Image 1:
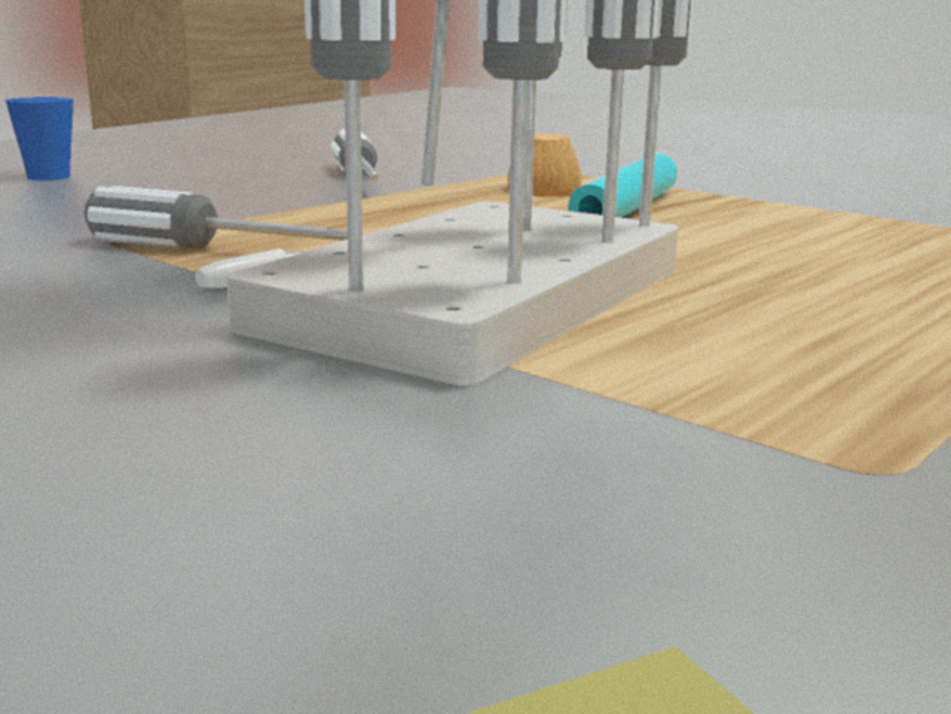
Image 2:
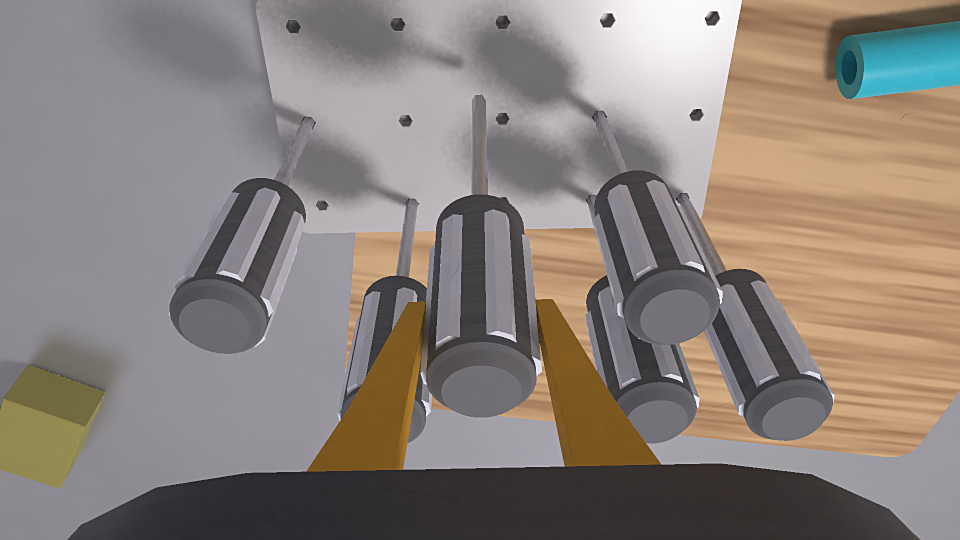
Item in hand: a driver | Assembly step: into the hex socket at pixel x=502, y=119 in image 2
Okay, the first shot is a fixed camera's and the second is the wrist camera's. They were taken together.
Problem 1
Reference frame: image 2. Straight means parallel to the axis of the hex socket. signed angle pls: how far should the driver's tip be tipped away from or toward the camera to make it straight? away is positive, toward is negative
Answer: +6°

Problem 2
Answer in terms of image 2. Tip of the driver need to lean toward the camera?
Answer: No

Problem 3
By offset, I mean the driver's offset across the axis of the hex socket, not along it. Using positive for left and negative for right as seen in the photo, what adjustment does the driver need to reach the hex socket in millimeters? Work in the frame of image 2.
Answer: -7 mm

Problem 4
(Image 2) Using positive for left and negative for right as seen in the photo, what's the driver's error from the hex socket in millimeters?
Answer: +7 mm

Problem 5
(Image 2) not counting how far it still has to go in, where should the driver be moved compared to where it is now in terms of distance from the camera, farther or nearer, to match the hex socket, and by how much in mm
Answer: farther, 16 mm

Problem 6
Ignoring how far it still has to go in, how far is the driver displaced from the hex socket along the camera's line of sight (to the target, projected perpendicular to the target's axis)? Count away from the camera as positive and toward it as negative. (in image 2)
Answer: -16 mm

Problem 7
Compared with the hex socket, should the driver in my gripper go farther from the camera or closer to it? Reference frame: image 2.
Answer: It should go farther from the camera.
